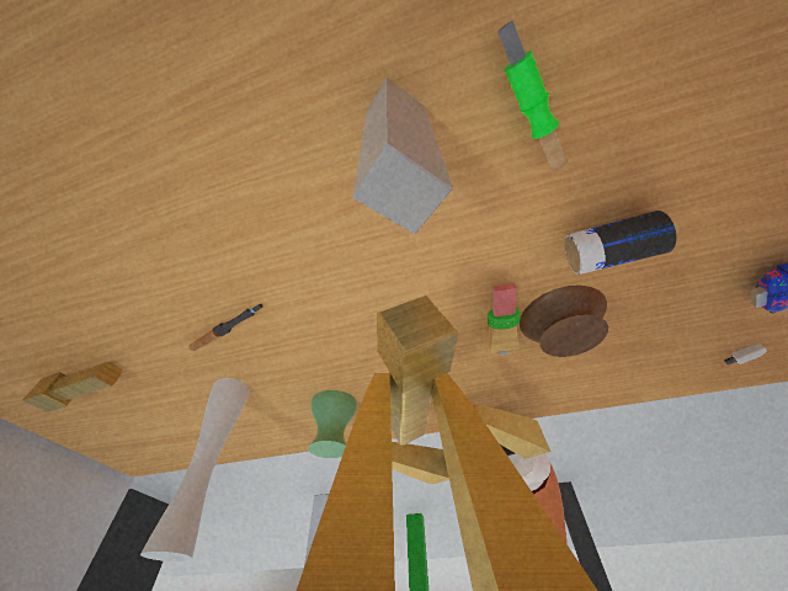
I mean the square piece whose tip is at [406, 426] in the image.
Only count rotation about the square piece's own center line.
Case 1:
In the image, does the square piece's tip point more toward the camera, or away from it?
Away
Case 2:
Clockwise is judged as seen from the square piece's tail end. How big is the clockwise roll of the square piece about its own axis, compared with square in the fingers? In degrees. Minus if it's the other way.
-27
